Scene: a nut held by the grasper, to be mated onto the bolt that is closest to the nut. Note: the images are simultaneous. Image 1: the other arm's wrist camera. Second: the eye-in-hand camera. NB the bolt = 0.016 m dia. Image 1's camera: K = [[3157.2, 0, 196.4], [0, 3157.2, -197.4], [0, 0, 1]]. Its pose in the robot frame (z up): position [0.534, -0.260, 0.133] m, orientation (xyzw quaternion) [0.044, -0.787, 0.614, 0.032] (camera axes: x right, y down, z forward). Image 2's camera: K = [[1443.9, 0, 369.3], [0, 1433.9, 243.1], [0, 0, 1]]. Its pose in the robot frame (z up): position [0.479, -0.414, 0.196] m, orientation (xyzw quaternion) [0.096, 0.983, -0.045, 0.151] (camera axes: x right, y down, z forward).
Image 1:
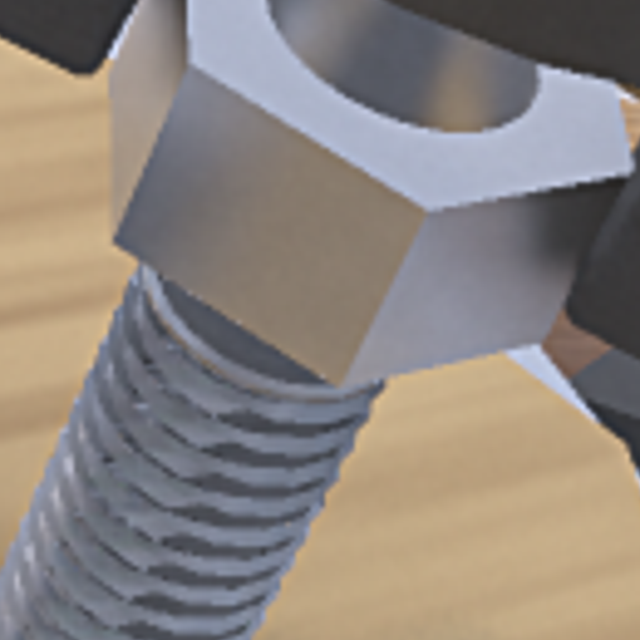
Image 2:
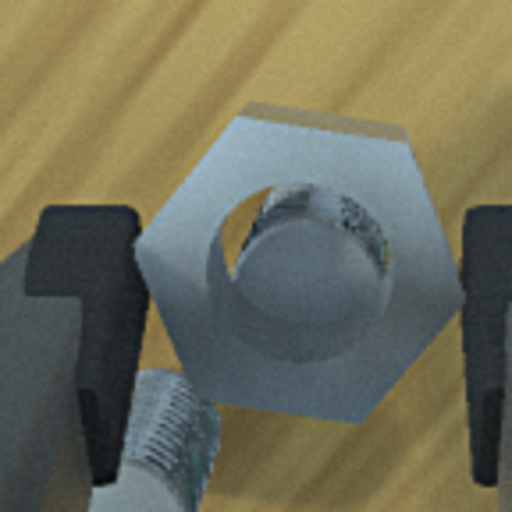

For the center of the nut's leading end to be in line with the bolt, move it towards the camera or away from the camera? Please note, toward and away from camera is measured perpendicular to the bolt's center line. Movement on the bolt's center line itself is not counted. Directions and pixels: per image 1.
towards
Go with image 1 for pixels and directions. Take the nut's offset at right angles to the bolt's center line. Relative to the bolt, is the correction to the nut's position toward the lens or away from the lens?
Toward the lens
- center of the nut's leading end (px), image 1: (319, 209)
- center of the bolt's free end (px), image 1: (276, 290)
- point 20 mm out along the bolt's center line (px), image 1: (403, 25)
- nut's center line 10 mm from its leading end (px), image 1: (381, 80)
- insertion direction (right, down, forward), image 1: [-0.33, 0.79, 0.52]
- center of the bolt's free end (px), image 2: (307, 296)
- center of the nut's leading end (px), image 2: (307, 243)
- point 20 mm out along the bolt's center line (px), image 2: (296, 351)
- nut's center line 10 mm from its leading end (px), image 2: (301, 265)
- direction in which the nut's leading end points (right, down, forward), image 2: [0.01, -0.20, 0.98]
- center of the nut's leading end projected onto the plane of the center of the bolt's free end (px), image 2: (308, 239)
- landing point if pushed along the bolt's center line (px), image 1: (307, 235)
